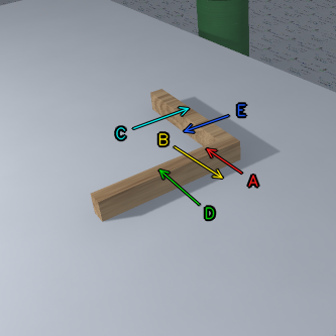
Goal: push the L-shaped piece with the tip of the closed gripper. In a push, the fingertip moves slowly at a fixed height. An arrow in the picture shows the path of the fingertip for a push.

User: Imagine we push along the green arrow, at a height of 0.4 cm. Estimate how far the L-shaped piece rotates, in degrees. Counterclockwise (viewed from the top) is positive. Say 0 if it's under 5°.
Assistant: -13
